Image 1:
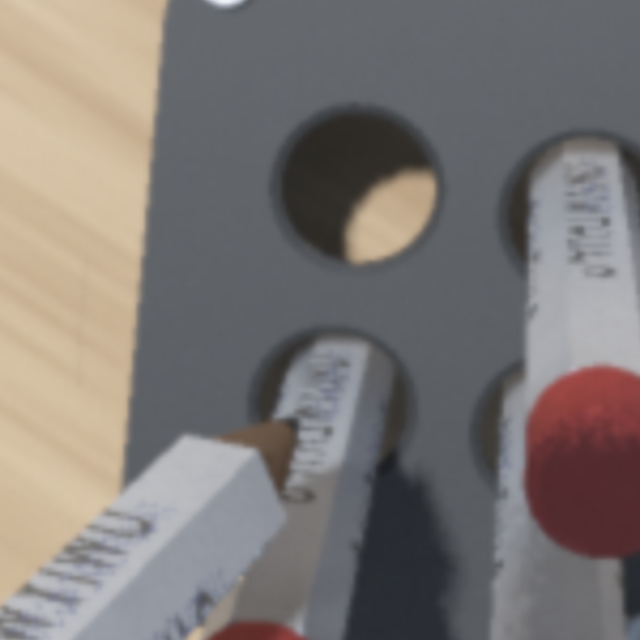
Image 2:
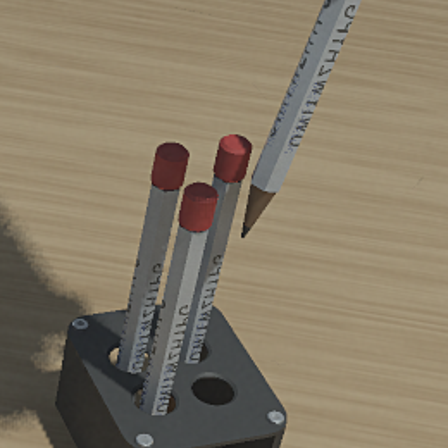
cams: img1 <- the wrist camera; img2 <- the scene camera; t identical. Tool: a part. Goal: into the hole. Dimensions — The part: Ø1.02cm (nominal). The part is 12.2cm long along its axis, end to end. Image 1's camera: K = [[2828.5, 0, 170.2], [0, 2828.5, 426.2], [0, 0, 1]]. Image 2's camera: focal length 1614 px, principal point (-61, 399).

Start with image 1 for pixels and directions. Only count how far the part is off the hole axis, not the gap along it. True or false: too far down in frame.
True
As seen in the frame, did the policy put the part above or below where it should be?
Below
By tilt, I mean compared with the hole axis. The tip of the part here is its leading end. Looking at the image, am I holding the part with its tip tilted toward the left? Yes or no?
No
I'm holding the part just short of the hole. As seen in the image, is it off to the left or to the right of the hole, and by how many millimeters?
To the left, 0.7 mm
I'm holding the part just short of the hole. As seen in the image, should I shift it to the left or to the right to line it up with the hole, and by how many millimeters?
To the right, 0.7 mm
